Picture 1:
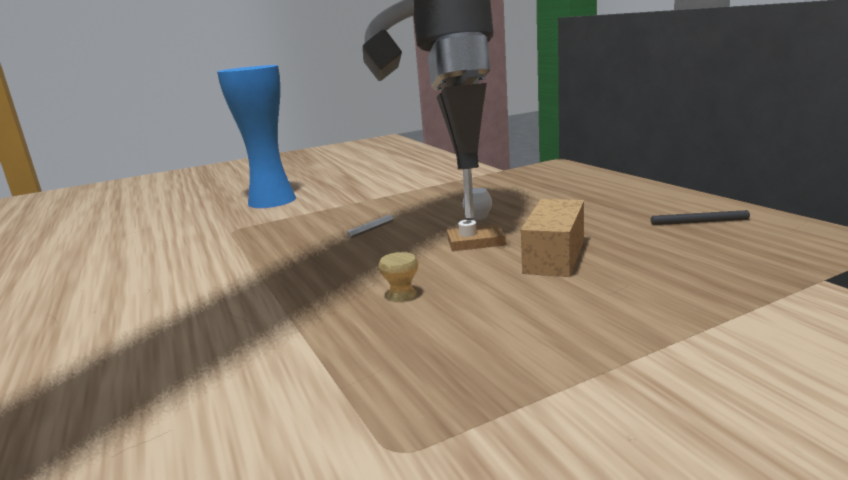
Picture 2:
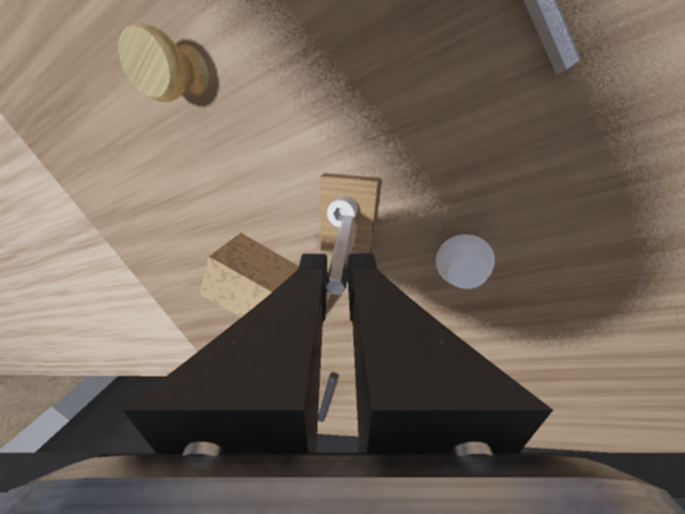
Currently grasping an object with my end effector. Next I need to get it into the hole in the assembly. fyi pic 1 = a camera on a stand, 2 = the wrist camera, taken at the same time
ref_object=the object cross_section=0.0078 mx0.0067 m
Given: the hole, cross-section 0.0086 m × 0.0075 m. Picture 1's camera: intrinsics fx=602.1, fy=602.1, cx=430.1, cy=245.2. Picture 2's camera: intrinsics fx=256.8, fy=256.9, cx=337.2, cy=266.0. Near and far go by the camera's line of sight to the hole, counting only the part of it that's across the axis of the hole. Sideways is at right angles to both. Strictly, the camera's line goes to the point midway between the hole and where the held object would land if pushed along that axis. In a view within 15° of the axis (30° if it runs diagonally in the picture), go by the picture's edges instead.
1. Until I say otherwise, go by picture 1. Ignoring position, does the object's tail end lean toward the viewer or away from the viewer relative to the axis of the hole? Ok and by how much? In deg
away, 7 degrees

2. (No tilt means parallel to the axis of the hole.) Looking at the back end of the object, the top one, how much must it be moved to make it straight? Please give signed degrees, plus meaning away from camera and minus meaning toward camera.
-7°

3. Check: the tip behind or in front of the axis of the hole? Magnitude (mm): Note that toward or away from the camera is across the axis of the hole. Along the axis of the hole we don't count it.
behind, 5 mm

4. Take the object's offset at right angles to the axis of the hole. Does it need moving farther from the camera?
No.

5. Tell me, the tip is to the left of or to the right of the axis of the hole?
right

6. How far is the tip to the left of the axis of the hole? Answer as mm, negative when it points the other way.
-2

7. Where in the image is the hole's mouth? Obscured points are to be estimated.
[467, 222]

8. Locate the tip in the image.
[469, 217]

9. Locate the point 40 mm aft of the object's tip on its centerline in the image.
[467, 170]

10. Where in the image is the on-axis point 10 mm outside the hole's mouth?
[466, 211]

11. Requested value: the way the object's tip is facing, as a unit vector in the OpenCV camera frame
[0.07, 0.97, 0.23]

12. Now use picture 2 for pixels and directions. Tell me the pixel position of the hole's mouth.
[340, 214]

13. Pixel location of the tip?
[348, 222]

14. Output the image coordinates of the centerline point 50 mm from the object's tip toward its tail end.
[336, 279]

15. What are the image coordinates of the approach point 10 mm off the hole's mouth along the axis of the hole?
[335, 221]

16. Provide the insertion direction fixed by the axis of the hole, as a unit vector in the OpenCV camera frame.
[0.23, -0.51, 0.83]

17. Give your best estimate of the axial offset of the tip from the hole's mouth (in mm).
2 mm

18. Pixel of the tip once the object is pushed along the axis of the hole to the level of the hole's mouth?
[349, 221]

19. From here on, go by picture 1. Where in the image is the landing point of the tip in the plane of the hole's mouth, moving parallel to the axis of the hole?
[469, 220]
